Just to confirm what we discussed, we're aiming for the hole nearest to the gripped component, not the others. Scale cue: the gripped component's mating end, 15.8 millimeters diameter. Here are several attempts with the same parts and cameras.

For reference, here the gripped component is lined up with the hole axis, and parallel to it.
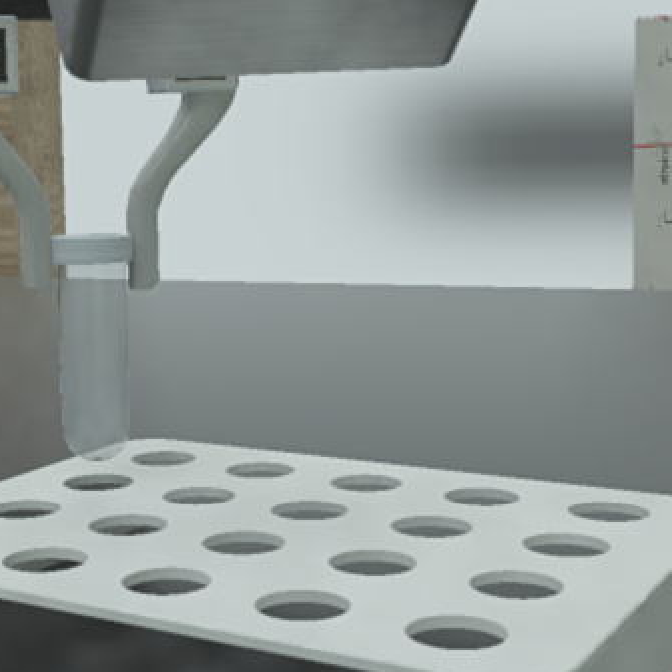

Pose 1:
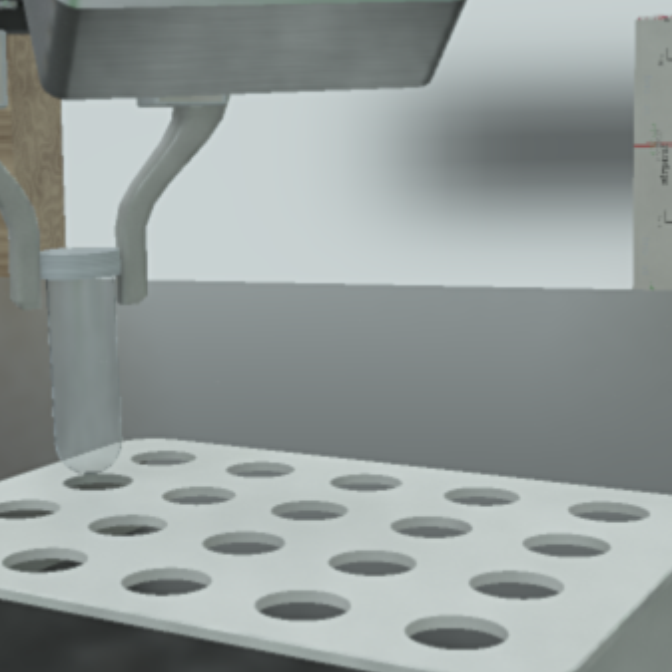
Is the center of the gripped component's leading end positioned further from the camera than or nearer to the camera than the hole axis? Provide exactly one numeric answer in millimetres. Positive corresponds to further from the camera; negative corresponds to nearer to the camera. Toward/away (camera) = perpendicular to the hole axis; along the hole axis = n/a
-0.4
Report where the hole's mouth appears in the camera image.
(97, 481)
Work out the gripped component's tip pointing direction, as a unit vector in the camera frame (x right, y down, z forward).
[0.04, 0.99, 0.11]

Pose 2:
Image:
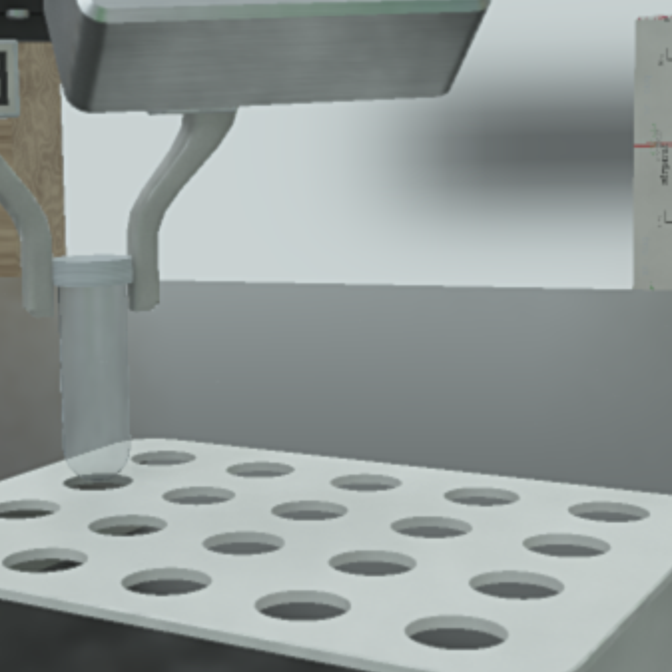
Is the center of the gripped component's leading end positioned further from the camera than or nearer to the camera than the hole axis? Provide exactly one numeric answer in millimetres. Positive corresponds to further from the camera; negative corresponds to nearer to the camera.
0.2
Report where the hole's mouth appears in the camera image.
(97, 481)
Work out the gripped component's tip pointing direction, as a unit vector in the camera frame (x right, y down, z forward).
[0.02, 0.99, 0.11]
